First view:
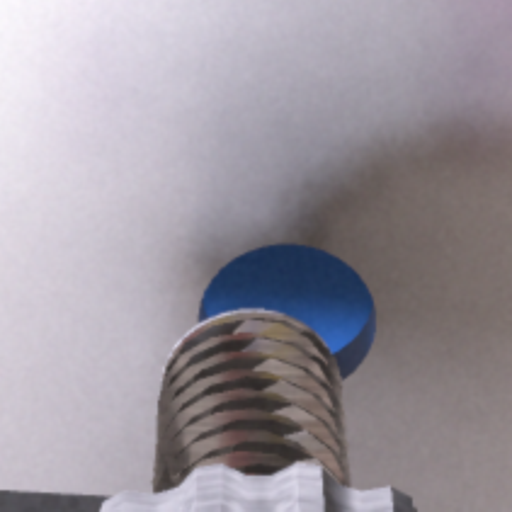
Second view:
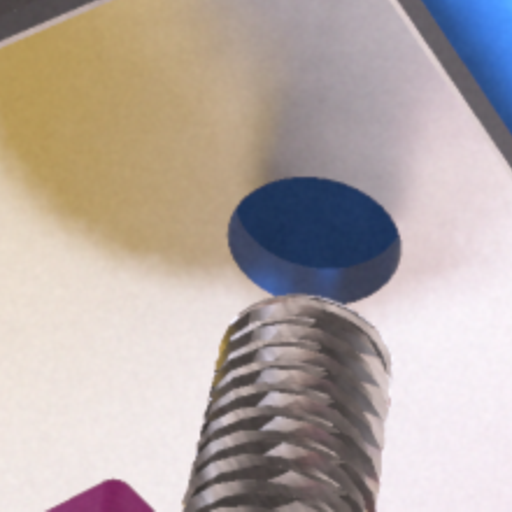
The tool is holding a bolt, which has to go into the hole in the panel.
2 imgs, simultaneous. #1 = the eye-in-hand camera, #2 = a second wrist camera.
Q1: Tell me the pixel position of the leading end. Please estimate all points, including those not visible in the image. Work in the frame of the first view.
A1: (250, 382)

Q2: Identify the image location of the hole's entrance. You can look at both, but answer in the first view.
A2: (287, 321)

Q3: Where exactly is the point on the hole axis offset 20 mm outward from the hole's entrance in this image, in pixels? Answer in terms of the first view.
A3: (282, 474)

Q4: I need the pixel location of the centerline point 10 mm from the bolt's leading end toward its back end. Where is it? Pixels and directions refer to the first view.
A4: (251, 462)

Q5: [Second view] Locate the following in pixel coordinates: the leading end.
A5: (307, 356)

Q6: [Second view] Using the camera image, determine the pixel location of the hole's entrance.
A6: (314, 243)

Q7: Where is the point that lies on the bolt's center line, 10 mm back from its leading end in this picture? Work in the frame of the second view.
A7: (291, 446)

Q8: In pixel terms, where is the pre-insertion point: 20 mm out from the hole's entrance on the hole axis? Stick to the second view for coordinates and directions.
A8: (288, 419)

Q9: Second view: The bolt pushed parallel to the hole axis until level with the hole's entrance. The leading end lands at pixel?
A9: (320, 269)

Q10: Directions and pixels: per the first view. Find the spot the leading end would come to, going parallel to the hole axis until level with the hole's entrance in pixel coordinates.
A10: (254, 308)

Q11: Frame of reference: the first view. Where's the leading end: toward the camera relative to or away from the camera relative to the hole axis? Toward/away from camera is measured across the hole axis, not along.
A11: Toward

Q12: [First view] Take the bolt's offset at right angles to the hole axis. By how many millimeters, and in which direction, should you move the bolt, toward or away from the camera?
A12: 1.2 mm away from the camera

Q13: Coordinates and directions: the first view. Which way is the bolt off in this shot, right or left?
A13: It's off to the left.

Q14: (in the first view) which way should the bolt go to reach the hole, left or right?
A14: right

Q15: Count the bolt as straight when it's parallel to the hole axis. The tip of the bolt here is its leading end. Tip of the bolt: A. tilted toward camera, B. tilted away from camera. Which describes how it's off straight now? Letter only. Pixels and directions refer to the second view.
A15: B

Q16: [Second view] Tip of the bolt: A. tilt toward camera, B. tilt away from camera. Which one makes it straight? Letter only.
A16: A
